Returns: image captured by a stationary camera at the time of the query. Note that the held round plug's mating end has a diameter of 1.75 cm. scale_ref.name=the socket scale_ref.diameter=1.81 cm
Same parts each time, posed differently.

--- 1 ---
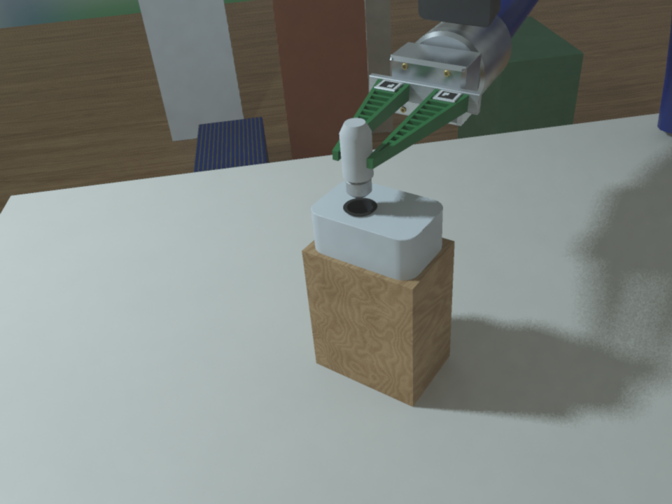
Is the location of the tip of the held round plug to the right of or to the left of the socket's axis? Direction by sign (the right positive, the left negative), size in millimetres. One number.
0

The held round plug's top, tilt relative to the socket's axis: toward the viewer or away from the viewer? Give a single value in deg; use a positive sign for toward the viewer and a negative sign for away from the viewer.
0.0

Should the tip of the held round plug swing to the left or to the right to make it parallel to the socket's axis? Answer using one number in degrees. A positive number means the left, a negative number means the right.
0.2

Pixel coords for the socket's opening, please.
[360, 206]

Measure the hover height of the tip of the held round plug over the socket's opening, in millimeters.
10 mm

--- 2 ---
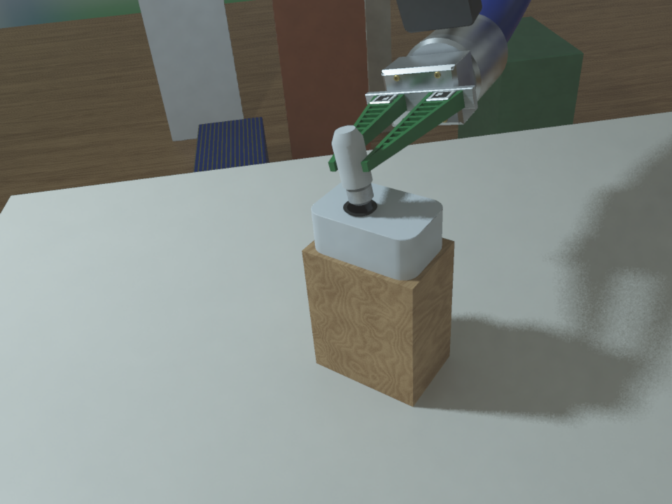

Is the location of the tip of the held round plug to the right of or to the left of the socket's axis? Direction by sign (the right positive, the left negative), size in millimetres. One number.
1

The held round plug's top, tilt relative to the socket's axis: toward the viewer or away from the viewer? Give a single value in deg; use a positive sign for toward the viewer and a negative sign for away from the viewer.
-5.3

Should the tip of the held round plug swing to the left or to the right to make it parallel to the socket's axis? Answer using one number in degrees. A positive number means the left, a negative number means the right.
9.2

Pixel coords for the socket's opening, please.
[360, 206]

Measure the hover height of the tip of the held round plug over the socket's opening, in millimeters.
6 mm

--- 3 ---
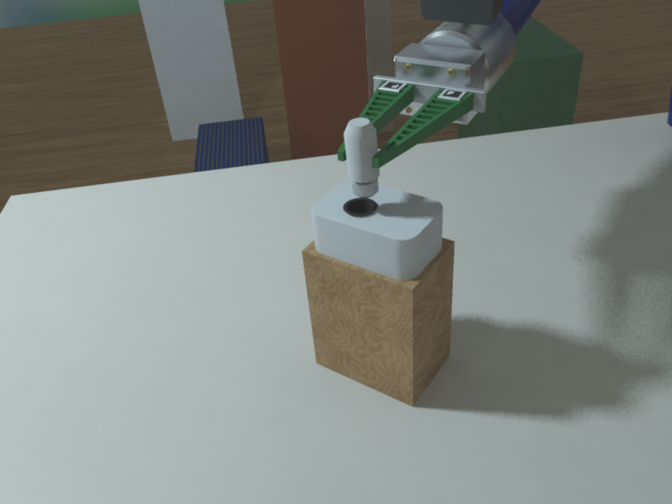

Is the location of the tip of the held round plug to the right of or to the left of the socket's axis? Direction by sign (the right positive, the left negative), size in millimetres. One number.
5

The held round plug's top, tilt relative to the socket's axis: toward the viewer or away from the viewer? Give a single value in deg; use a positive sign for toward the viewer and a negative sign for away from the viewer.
-0.4

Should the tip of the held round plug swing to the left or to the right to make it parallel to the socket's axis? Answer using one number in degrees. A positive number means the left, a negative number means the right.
2.3

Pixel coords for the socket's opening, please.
[360, 206]

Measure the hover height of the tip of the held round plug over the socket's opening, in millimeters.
11 mm

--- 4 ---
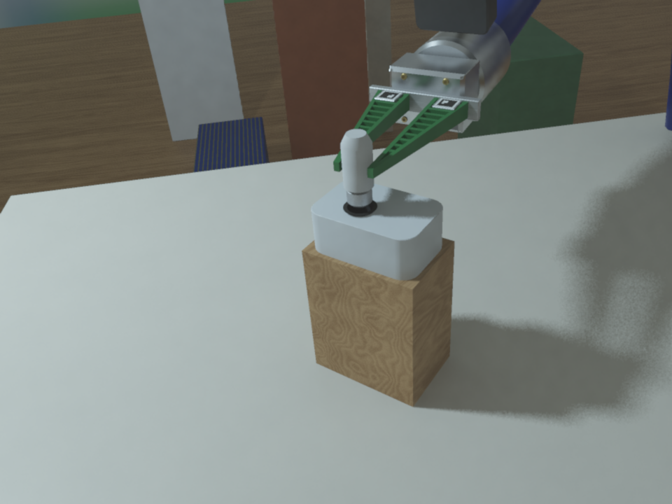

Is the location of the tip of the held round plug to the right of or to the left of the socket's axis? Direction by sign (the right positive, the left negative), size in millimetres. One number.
0

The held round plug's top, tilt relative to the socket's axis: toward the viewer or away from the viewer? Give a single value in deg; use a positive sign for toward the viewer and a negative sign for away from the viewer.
0.0

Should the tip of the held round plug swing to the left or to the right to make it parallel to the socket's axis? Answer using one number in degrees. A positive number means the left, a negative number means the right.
0.0

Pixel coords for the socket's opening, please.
[360, 206]

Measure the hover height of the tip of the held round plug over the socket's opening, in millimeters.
3 mm

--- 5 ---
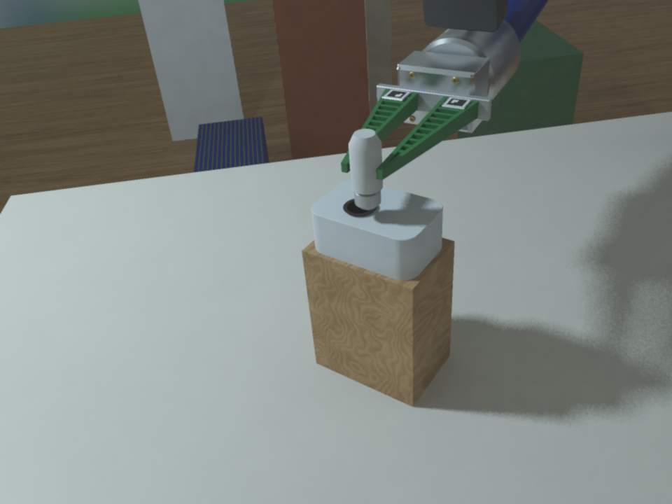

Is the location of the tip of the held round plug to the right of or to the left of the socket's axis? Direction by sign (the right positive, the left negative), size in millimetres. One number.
5

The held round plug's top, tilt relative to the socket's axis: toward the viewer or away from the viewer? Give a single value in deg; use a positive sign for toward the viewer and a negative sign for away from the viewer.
0.0

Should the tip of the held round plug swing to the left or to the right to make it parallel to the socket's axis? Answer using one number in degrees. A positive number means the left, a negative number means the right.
0.0

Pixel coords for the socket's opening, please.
[360, 206]

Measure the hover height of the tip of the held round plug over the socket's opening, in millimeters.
8 mm

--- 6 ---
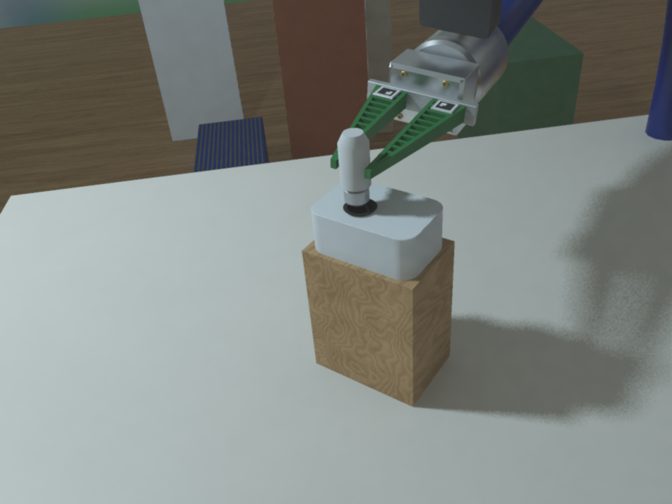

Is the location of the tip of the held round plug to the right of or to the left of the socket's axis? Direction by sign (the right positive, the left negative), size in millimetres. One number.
-2

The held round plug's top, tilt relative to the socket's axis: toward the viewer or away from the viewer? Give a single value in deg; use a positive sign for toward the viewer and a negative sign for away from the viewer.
0.0

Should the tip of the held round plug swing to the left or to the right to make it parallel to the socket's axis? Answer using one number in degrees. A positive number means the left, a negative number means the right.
0.0

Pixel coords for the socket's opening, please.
[360, 206]

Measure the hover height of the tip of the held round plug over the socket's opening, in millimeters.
3 mm

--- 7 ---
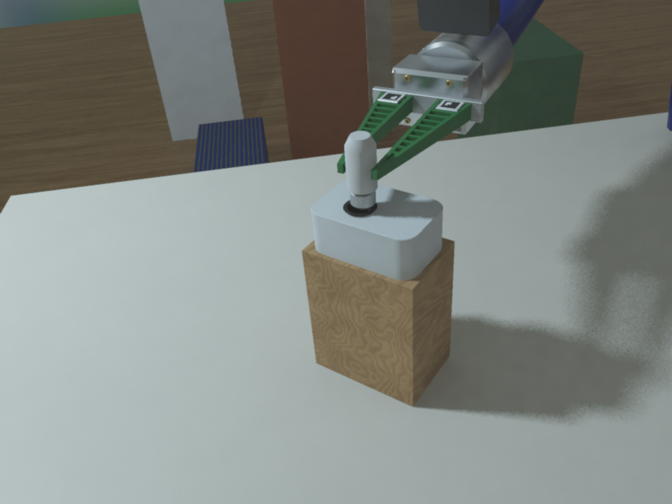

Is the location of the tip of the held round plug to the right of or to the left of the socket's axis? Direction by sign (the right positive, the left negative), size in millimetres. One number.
2

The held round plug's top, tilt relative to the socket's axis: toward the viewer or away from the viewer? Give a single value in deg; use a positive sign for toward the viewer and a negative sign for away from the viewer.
0.1

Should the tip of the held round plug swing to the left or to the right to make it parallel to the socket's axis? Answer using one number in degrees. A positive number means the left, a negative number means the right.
-0.2

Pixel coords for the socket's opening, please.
[360, 206]

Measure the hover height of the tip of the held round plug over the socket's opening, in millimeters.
2 mm

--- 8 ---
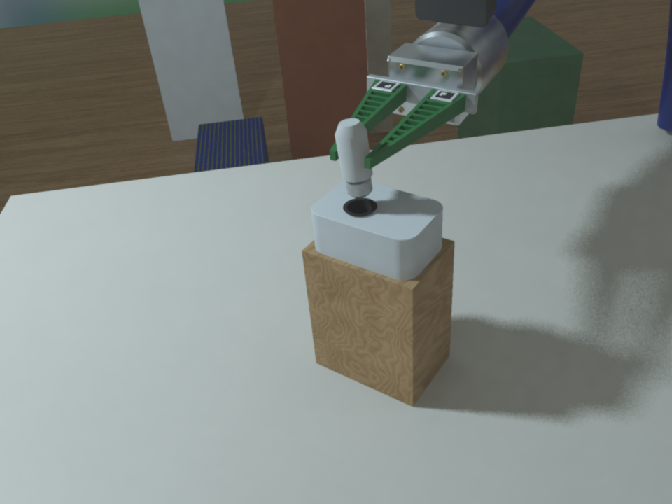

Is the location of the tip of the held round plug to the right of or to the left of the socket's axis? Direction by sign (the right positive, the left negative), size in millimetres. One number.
1

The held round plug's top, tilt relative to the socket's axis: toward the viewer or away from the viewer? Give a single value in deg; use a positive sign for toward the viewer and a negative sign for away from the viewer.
-2.8

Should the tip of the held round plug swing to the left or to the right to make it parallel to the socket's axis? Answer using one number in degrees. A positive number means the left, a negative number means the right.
5.1

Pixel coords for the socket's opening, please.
[360, 206]

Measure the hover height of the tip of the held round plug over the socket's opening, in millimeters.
9 mm
